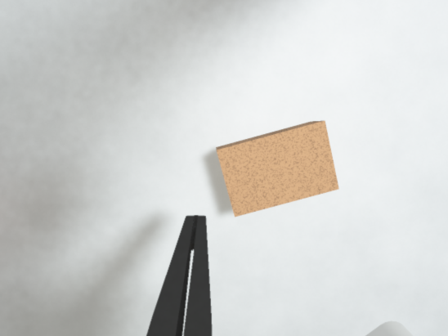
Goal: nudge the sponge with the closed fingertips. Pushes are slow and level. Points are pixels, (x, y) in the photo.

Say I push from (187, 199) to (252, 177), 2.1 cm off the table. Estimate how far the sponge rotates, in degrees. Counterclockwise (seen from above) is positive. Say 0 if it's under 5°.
0
